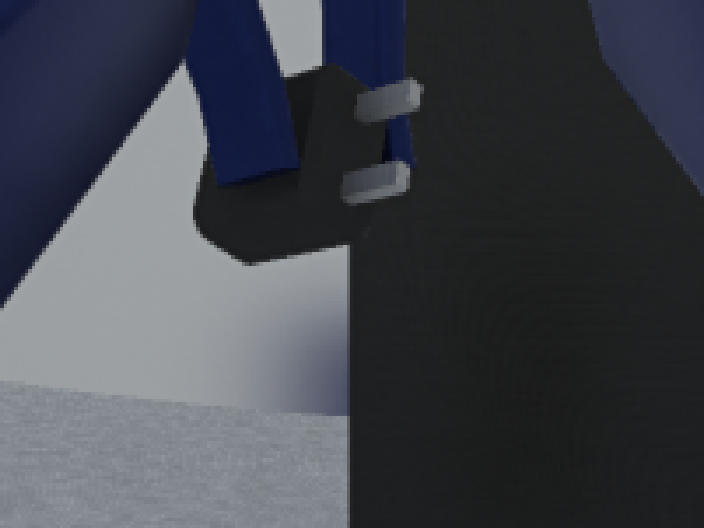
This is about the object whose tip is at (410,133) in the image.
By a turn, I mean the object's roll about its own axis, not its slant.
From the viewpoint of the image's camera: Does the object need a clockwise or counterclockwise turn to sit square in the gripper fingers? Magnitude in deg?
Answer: Counterclockwise, 27.8°

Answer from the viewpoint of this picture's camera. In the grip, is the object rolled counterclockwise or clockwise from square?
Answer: Clockwise

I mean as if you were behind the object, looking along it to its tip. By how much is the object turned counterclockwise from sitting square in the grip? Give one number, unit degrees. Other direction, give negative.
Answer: 27.8

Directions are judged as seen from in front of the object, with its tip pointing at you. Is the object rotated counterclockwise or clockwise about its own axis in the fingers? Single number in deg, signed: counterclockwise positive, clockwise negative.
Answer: -27.8
